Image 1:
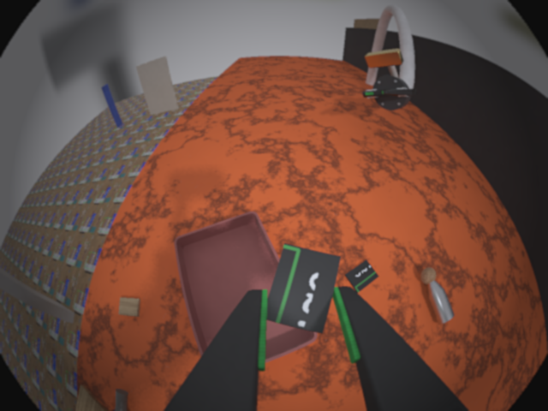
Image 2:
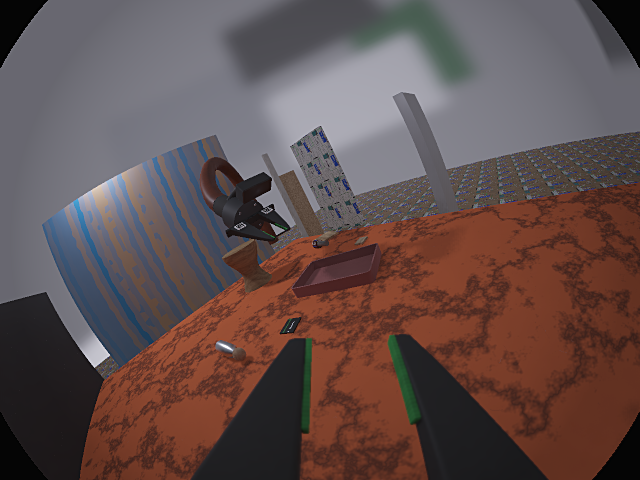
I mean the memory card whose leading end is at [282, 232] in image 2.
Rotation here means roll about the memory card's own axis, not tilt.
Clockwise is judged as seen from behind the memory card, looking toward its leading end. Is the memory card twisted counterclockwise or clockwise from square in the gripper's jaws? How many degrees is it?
4.0 degrees counterclockwise

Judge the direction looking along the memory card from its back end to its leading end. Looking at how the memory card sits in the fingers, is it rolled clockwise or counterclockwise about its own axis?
Counterclockwise
